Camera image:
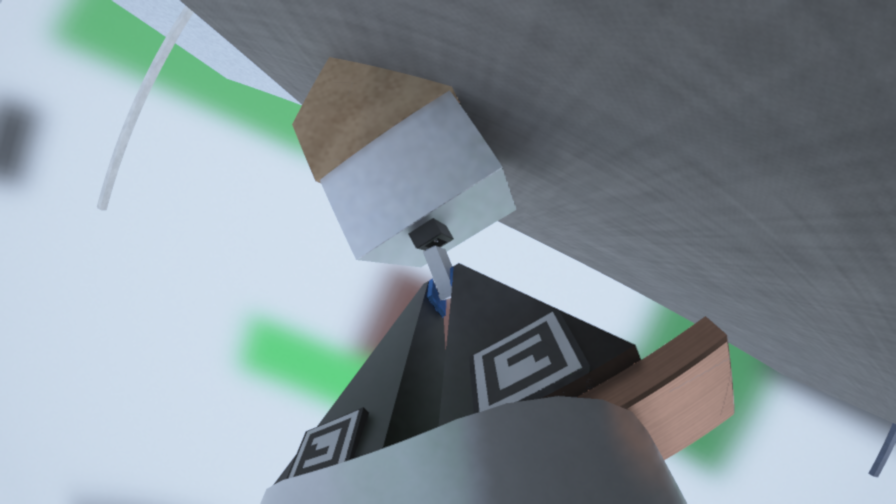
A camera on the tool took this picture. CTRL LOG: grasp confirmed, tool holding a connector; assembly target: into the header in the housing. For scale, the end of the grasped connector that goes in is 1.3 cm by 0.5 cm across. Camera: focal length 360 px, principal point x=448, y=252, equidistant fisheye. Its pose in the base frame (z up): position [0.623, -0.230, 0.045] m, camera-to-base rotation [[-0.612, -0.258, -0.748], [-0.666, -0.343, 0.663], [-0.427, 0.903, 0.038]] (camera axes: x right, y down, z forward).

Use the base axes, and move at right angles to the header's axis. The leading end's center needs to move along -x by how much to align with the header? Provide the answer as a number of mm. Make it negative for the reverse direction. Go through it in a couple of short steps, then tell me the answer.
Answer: Move right ≈ 1.7 mm, along [-0.43, -0.40, -0.81]
Move to the far side ≈ 3.4 mm, along [-0.82, 0.54, 0.17]
x: 1.7 × -0.43 + 3.4 × -0.82 = -3.5 mm
So: 3.5
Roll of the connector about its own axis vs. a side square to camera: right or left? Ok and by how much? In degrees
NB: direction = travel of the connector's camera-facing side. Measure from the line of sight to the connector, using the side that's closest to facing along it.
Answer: left, 13 deg
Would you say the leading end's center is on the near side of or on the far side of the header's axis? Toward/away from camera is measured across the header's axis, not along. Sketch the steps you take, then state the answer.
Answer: Leading end at x=434, y=249, header at x=436, y=244
Gap along the axis ≈ 2.3 mm
Pushed straight in, it lands at x=431, y=244
Its miss has a component of 2.1 px to the near side
Scale that way ≈ 0.63 px/mm
Offset = 2.1 / 0.63 = 3.3 mm
So: near side
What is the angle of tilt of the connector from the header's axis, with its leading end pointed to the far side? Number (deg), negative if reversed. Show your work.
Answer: If it were straight, the connector would be seen about 78° from end-on
It's seen about 80° from end-on
Its rear end leans 80 - 78 = 2° to the far side, so its leading end points to the near side
So: -2
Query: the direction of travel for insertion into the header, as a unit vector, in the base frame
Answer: [0.37, 0.74, -0.56]
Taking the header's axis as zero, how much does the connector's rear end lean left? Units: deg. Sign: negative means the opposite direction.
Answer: 7
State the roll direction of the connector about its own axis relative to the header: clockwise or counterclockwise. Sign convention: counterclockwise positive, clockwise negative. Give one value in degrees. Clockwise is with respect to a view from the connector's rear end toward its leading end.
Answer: 0
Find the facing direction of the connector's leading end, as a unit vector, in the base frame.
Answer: [0.35, 0.67, -0.66]
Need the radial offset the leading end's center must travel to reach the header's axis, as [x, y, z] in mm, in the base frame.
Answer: [-3.5, 1.2, -0.8]
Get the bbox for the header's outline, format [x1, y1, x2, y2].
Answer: [424, 237, 447, 249]
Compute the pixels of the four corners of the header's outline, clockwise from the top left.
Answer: x=424, y=246, x=437, y=237, x=447, y=241, x=435, y=249
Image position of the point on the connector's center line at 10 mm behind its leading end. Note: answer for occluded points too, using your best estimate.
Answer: x=444, y=275
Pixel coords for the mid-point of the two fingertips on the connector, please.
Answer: x=448, y=282
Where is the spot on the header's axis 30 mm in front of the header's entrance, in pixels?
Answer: x=476, y=316
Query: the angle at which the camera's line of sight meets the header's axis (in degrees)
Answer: 77 deg
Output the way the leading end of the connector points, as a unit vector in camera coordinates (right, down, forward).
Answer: [-0.38, -0.91, 0.16]
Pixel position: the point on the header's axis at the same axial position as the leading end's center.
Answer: x=439, y=249
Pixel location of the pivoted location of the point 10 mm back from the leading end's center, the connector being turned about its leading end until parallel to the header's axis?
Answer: x=447, y=274
